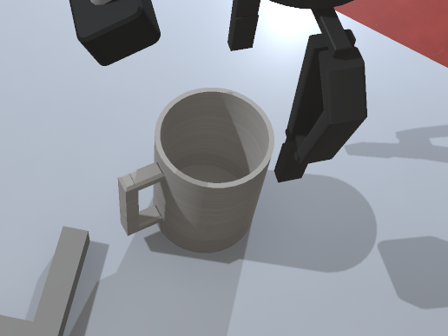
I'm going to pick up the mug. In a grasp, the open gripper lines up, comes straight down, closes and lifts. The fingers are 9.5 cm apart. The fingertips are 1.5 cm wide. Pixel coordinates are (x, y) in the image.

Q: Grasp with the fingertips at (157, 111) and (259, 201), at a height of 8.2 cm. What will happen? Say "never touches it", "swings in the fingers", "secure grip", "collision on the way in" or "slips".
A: secure grip
